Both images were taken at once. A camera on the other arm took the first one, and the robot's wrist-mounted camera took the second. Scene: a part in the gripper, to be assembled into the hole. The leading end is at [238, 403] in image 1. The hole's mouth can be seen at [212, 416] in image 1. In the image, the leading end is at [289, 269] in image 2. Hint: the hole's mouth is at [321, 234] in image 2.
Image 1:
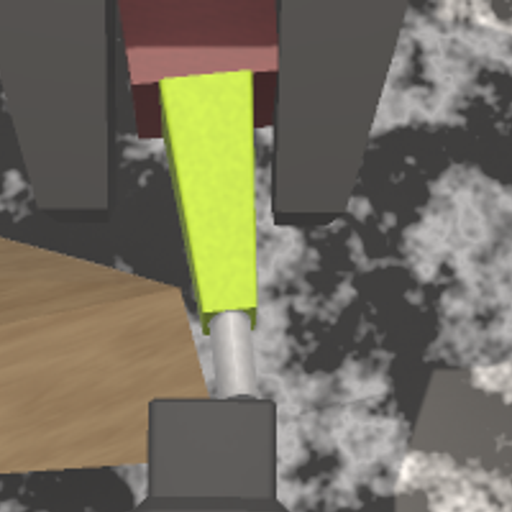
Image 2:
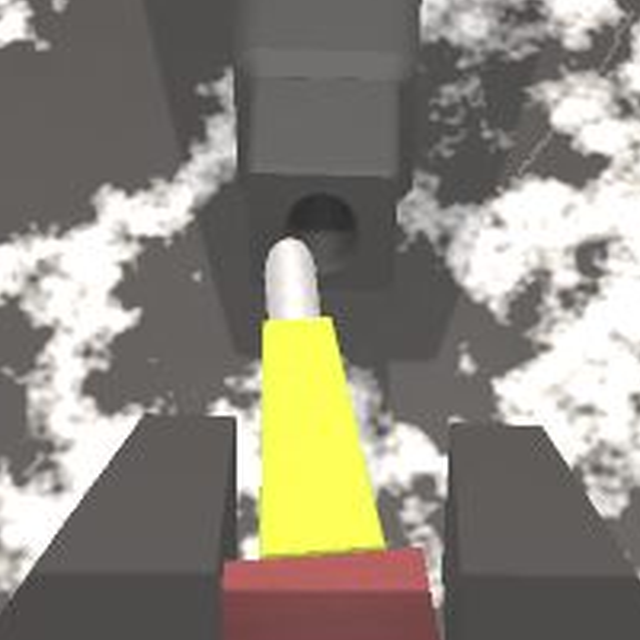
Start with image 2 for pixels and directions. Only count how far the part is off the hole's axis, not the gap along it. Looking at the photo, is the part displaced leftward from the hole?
Yes
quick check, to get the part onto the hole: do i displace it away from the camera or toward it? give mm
toward the camera, 2.2 mm
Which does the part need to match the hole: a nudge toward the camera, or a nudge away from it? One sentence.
It needs a nudge toward the camera.
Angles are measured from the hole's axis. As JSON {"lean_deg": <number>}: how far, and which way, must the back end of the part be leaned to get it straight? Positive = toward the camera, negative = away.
{"lean_deg": -1.6}
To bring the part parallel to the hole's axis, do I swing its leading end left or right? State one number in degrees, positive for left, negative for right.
-6.8
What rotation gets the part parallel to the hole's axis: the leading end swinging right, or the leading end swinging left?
Right
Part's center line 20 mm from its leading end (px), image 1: [215, 191]
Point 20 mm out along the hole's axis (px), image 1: [215, 202]
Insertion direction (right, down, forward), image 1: [-0.01, 1.00, -0.09]
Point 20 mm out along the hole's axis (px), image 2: [312, 467]
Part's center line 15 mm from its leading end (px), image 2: [305, 438]
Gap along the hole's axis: 1.8 mm
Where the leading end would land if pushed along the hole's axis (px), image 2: [290, 250]
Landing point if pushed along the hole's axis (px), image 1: [238, 422]
